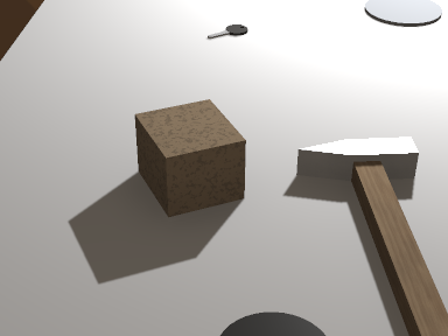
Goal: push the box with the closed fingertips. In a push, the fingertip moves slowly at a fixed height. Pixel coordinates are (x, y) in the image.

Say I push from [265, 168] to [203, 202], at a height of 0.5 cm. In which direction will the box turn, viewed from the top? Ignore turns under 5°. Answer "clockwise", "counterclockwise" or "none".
clockwise
